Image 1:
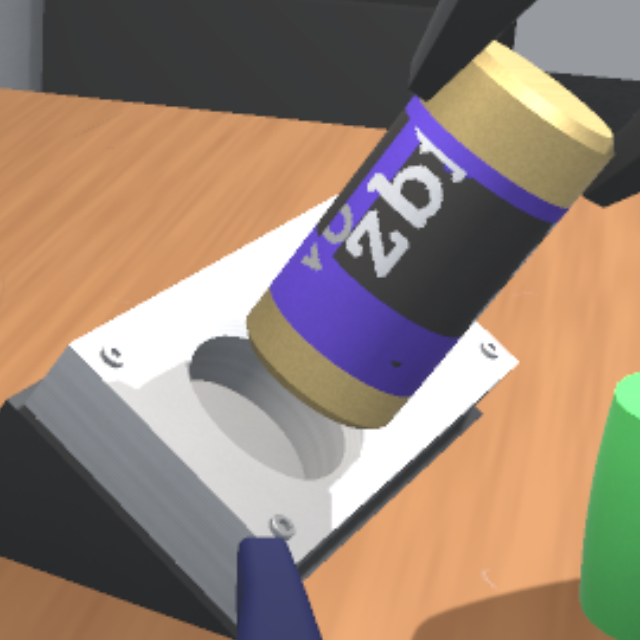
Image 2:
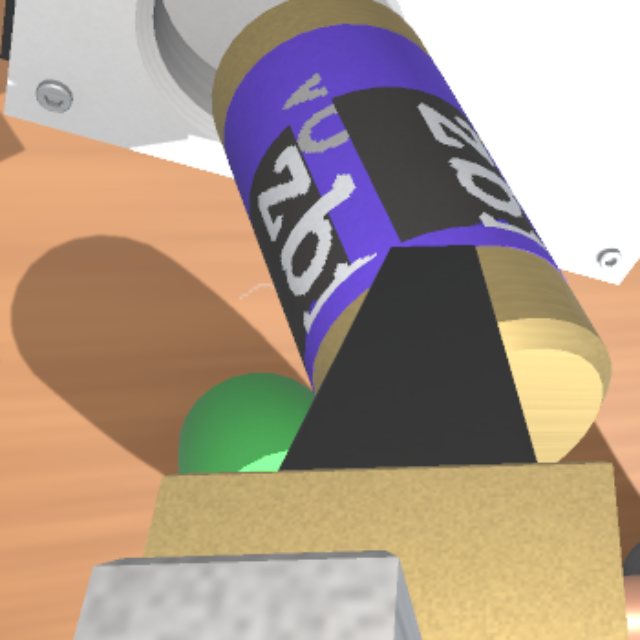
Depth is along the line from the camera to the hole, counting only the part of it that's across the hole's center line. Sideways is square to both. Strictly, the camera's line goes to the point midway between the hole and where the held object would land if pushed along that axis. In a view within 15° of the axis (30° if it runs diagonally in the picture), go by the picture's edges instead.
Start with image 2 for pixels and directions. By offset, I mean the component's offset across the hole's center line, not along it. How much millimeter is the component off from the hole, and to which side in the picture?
6 mm to the right

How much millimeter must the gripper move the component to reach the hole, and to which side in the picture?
6 mm to the left

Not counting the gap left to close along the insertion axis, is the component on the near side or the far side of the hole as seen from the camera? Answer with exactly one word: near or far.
far

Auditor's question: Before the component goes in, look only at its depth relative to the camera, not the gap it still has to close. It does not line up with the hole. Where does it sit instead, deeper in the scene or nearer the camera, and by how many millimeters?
Deeper in the scene, 3 mm

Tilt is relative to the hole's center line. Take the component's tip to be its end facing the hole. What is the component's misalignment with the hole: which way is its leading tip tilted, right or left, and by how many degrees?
Left, 13 degrees
